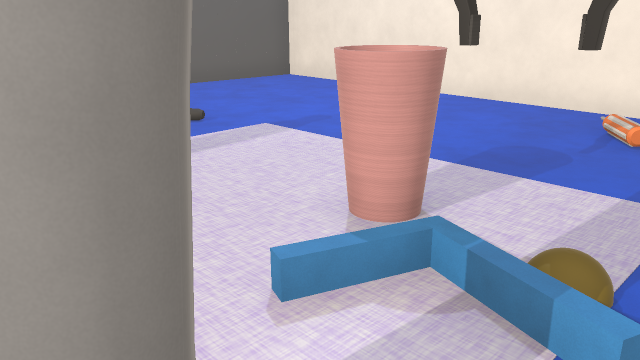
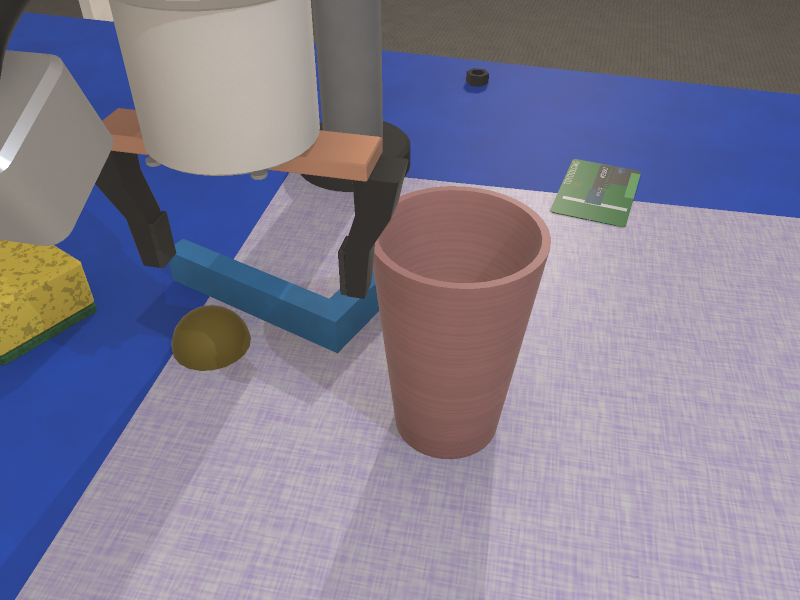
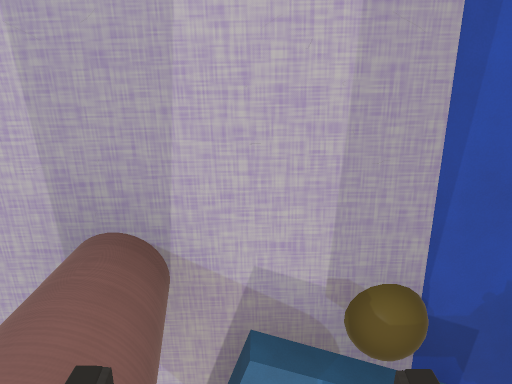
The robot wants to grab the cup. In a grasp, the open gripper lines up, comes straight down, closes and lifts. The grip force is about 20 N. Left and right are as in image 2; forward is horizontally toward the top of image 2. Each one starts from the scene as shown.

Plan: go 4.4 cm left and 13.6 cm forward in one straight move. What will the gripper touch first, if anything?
Nothing

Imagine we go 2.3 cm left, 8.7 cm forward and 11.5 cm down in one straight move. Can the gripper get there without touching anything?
No.

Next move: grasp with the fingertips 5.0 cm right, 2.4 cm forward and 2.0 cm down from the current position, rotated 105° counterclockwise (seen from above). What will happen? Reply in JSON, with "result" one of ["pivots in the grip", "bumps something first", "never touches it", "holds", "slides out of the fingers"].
{"result": "slides out of the fingers"}

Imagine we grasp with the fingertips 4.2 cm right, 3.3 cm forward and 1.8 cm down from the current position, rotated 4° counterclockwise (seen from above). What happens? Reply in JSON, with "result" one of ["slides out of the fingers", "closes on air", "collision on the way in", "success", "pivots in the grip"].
{"result": "success"}

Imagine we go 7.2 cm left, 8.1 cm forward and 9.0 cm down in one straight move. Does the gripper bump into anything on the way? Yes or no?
No

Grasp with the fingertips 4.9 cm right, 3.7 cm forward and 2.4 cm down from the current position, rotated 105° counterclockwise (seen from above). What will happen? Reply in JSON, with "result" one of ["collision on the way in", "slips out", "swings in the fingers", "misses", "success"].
{"result": "collision on the way in"}

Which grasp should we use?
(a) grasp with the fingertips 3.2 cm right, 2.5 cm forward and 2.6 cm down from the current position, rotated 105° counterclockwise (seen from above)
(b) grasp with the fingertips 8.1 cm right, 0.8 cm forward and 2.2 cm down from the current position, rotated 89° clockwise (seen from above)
(b)

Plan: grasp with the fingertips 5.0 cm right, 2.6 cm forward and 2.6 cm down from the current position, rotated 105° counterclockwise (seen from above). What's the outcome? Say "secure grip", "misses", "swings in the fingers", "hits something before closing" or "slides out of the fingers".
slides out of the fingers

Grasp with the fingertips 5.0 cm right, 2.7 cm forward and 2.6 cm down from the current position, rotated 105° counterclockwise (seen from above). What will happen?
It slips out as the fingers close.

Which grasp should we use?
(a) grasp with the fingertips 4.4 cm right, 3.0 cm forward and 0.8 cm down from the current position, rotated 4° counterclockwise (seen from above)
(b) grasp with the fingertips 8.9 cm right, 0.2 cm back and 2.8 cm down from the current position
(a)
